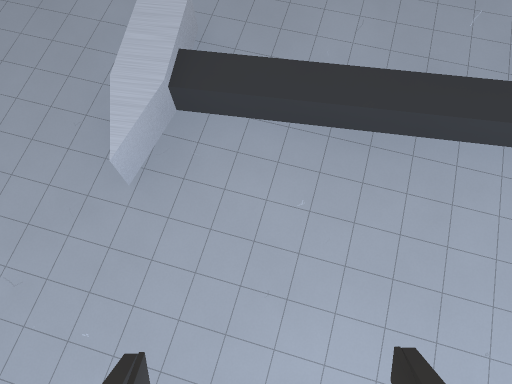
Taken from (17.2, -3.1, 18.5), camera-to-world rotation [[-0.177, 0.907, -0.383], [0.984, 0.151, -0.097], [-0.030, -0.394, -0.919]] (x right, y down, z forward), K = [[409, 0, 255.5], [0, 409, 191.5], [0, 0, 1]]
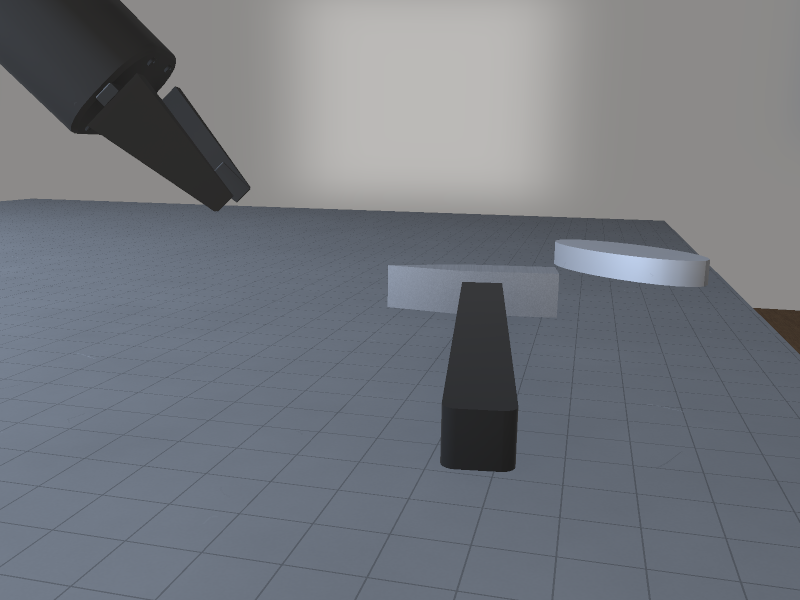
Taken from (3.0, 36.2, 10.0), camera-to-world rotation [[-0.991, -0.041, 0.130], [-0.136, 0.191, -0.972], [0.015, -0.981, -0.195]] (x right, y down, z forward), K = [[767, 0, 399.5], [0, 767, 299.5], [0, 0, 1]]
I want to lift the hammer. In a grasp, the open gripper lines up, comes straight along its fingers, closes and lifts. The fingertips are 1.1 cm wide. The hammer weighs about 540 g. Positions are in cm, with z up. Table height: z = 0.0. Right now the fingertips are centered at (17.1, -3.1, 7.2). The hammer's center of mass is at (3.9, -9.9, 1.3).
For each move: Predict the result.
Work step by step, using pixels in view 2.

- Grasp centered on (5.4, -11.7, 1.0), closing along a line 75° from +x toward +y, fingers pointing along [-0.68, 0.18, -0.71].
Open fingertips: (447, 302) and (477, 286)
Their height above the table: 1.0 cm
Way in: clear.
The fingers overlap it by 3.0 cm from their tips.
Width at the pads: 2.8 cm
Once gripped, the pads press on it about 10° from head-on.
Weight: about 540 g
Center of mass: (486, 295)
The pads can hold that.
Answer: It's held firmly, and lifts cleanly.
